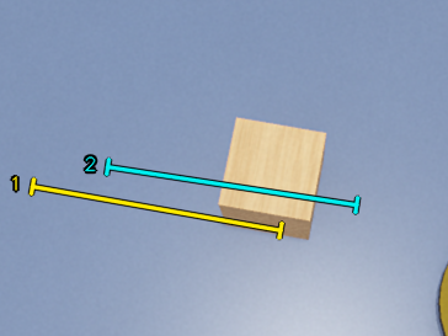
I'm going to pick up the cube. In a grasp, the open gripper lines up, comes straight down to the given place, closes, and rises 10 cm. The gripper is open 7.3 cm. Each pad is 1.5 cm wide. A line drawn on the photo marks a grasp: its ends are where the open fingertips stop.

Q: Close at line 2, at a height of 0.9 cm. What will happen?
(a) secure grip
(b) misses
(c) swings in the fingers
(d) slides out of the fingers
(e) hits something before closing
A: a
